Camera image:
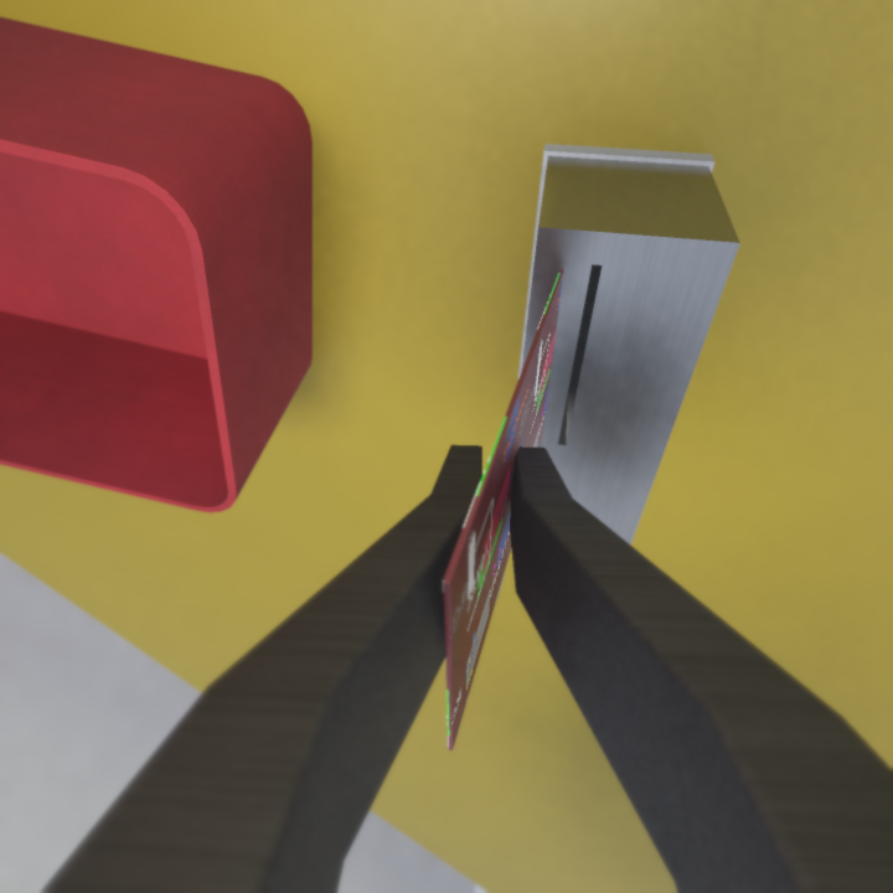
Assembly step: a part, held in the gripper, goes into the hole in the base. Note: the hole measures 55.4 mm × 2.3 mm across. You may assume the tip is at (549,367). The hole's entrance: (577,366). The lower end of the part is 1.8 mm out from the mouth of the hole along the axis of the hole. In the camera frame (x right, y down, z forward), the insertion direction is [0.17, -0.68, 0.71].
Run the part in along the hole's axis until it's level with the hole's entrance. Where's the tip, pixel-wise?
(549,363)

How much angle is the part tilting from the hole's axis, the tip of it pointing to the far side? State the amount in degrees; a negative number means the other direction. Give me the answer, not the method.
1

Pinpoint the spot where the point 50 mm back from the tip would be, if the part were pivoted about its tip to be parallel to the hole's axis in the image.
(538,520)

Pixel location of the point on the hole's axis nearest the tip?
(577,370)

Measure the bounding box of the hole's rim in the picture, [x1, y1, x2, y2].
[557, 265, 602, 445]

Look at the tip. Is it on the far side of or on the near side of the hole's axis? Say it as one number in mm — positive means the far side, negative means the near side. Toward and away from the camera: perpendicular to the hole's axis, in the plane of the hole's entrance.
-1

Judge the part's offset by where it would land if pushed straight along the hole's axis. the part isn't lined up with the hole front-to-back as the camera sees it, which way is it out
forward, toward the camera

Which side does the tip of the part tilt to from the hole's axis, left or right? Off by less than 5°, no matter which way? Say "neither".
Right

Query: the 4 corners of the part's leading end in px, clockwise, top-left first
(559,273), (563,274), (541,442), (538,441)

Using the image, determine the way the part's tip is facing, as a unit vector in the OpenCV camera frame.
[0.30, -0.66, 0.69]

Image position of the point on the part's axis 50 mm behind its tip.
(503,512)

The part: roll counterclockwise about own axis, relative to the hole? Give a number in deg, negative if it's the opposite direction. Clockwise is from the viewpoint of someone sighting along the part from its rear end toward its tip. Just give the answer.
1

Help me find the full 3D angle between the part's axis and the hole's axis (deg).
8°
